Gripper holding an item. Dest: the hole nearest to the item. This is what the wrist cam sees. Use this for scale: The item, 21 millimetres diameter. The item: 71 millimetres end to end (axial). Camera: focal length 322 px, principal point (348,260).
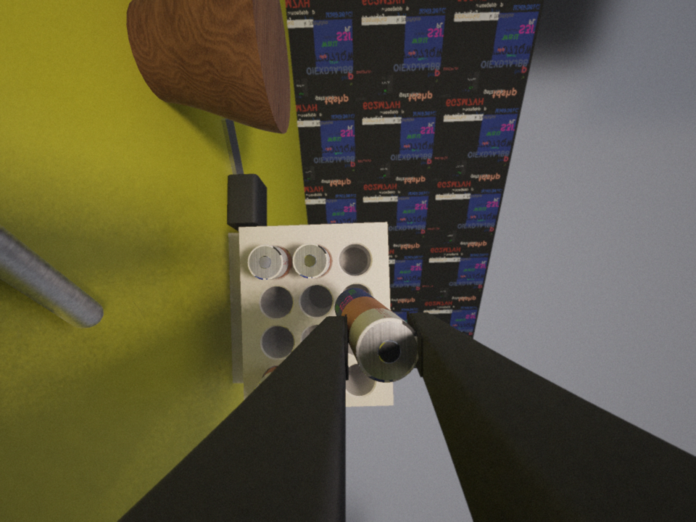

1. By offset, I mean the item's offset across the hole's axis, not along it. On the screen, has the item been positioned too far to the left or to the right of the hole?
It has been positioned too far to the left.

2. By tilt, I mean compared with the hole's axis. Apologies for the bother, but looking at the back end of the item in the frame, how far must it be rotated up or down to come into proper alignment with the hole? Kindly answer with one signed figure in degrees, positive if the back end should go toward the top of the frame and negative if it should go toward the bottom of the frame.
+4°

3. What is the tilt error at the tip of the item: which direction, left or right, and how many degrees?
Left, 8°
